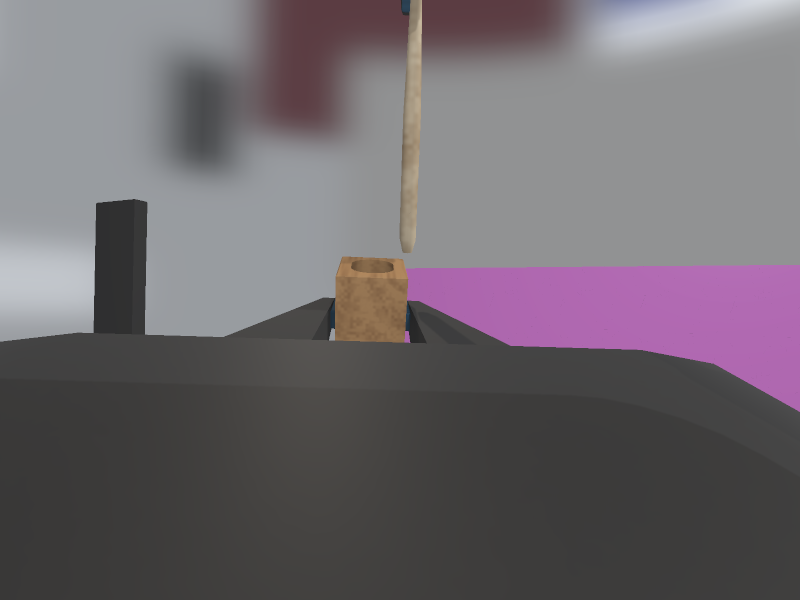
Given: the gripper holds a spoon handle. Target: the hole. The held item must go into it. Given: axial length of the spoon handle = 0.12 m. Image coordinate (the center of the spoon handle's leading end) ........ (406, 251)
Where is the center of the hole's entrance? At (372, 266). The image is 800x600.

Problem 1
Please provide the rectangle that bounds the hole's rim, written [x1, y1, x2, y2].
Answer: [351, 259, 393, 273]
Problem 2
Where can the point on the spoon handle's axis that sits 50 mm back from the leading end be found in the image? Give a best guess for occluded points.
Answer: (413, 71)
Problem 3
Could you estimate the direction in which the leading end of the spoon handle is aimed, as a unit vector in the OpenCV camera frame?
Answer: [-0.03, 0.96, 0.29]
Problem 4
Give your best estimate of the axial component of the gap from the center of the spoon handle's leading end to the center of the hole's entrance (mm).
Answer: 2.8 mm
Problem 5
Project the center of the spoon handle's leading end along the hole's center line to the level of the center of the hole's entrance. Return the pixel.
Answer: (406, 260)
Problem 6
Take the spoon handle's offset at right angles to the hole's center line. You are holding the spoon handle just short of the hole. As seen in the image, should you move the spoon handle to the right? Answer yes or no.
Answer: No
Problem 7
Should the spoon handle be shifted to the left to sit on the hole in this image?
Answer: Yes
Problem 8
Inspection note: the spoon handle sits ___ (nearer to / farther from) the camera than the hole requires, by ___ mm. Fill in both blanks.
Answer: Farther from, 9.8 mm
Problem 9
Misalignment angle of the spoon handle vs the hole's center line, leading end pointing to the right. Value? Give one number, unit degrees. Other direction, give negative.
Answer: 1.1
